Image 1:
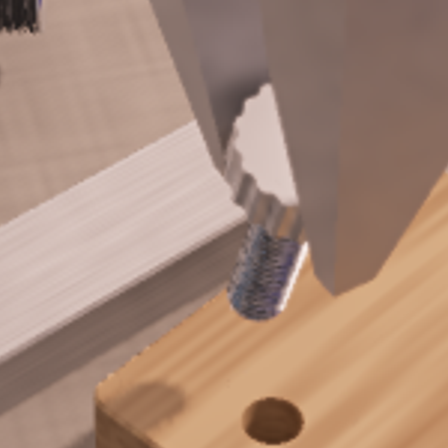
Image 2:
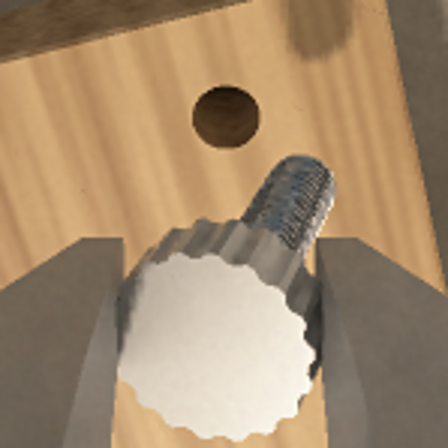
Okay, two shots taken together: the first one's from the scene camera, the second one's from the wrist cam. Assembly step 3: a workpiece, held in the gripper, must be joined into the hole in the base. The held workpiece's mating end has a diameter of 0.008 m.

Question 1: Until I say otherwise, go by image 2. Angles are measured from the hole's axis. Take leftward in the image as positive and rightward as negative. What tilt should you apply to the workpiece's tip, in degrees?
17°
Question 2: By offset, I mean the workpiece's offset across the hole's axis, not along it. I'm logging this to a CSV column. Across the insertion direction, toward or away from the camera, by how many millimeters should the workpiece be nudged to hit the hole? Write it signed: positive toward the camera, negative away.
3.2
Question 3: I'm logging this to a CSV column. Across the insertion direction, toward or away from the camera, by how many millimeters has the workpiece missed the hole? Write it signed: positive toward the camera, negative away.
-3.2
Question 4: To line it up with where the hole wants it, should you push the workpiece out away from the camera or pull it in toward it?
Pull in
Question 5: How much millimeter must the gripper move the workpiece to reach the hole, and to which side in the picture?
8.4 mm to the left
